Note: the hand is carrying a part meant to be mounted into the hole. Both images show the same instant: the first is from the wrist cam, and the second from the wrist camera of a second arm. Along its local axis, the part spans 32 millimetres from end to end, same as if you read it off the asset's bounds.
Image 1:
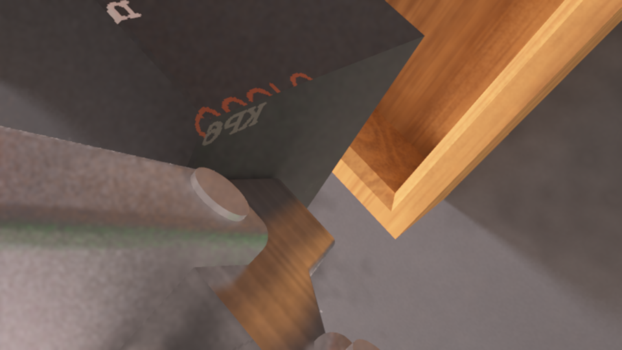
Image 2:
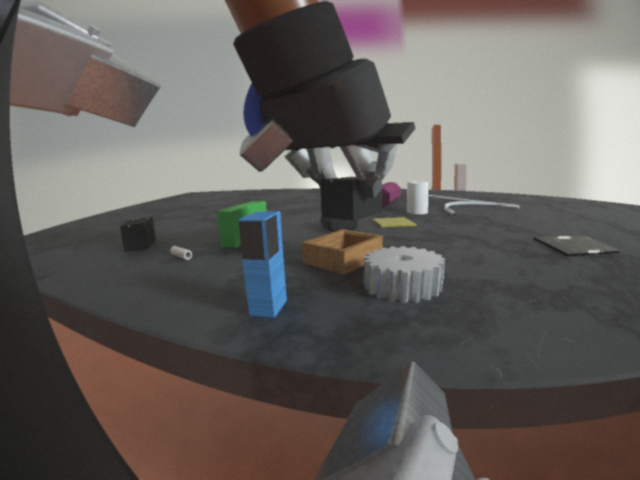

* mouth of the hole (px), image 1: (387,39)
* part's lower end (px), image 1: (261,83)
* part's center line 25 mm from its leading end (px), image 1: (110,137)
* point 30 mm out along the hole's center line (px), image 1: (255,85)
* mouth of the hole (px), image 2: (343,238)
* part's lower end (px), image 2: (352,214)
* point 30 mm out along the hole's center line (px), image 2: (342,204)
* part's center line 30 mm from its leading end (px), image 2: (351,180)
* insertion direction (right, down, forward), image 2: [0.04, 0.97, 0.26]
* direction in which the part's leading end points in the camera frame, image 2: [0.04, 0.97, 0.25]
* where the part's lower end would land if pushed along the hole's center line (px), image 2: (353,237)
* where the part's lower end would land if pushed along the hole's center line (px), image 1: (345,54)
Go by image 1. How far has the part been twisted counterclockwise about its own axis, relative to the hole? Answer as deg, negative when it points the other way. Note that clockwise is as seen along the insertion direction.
+0.9
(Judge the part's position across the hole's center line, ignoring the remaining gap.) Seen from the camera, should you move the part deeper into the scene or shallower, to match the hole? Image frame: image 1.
Shallower
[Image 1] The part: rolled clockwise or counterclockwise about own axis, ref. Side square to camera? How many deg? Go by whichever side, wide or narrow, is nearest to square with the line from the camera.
counterclockwise, 34.2°
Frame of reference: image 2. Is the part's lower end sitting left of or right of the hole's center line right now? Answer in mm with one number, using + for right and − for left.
+8.4
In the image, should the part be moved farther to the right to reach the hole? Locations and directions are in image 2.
No
